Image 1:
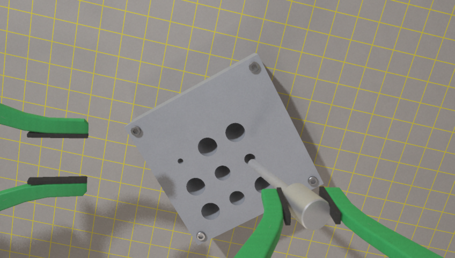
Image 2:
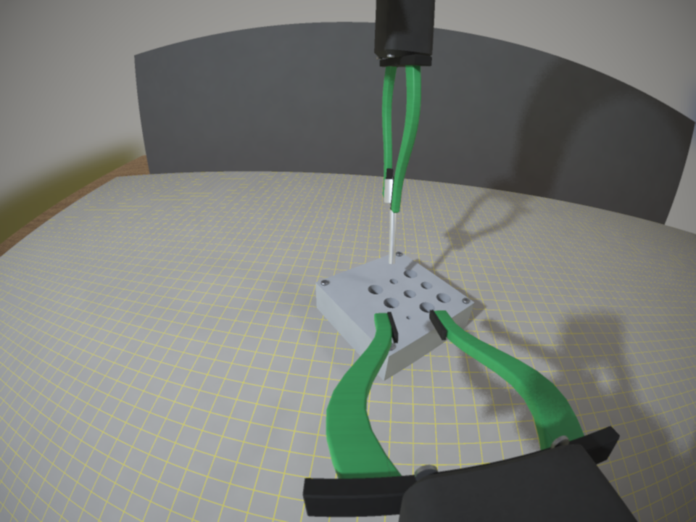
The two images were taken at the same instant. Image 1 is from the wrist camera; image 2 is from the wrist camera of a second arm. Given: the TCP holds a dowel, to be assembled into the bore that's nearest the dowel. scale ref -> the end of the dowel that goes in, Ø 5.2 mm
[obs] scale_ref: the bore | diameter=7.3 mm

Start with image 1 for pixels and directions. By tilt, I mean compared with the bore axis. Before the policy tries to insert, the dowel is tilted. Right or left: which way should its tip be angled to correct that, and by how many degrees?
Right, 19 degrees
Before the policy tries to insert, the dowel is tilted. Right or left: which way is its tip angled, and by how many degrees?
Left, 19 degrees
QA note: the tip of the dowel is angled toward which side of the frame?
Left
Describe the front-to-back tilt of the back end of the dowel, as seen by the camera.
Leaning away from the camera
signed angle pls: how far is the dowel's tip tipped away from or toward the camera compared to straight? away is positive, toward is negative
-5°
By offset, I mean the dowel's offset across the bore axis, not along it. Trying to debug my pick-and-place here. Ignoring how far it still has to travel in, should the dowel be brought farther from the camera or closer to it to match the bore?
Farther
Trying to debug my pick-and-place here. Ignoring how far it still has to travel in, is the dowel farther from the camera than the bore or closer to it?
Closer
